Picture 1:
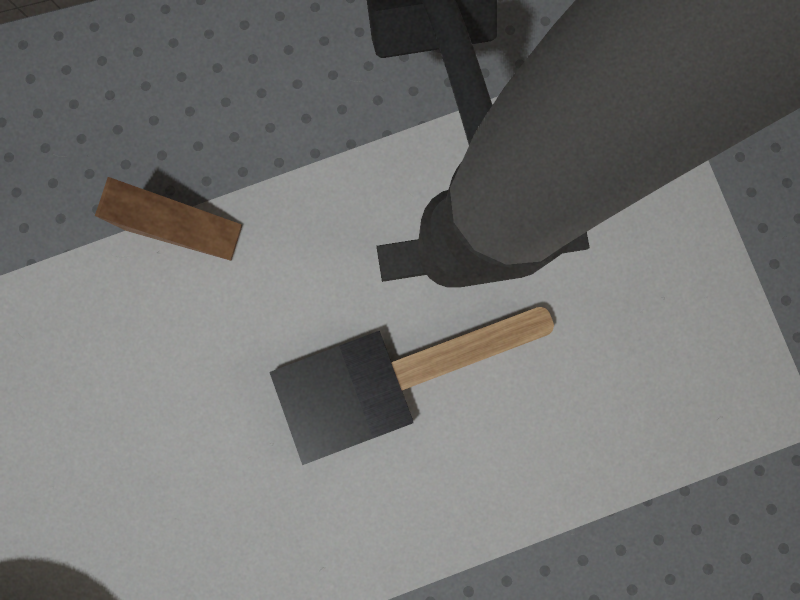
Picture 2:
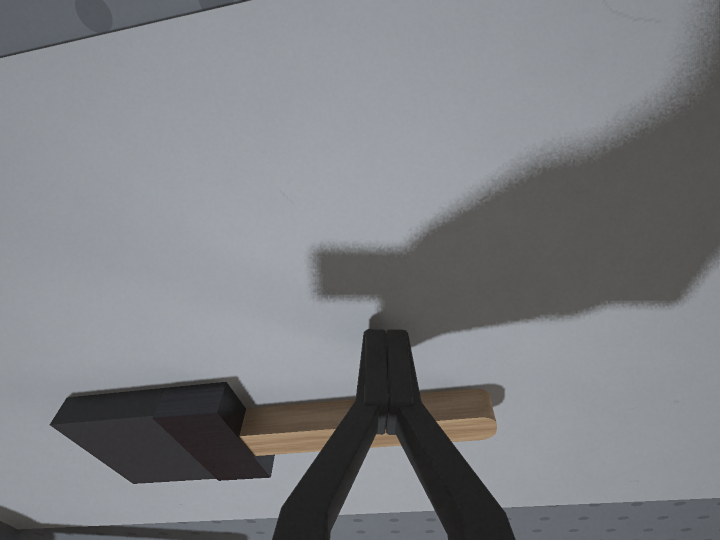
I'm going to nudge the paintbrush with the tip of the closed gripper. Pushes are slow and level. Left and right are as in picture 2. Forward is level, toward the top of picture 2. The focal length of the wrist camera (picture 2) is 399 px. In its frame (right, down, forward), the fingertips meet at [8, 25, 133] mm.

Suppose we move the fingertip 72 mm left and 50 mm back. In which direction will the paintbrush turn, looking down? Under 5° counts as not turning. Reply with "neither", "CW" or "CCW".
CCW

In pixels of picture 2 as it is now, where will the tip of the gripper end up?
[207, 419]

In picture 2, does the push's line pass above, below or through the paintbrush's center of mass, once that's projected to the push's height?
Above it

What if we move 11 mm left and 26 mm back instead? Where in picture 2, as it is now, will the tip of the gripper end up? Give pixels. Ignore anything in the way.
[352, 388]

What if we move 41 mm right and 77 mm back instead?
[466, 452]

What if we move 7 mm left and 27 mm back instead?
[361, 391]

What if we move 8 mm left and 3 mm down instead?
[361, 338]

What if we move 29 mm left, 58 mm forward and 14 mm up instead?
[258, 226]

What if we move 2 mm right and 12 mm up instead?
[393, 376]
